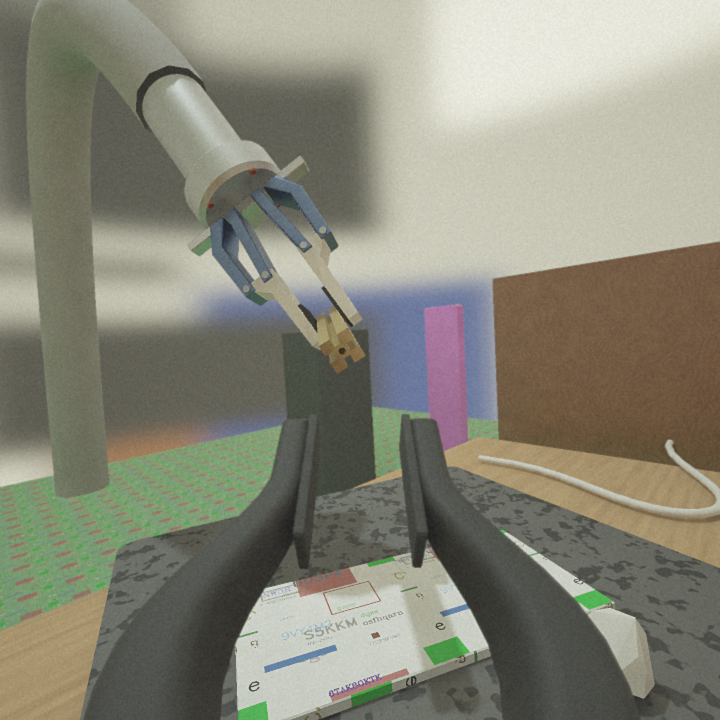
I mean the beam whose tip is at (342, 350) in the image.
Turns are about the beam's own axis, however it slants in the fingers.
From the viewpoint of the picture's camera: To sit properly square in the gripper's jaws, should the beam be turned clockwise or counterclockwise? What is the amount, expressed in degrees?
4° counterclockwise
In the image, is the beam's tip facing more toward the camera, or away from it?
toward
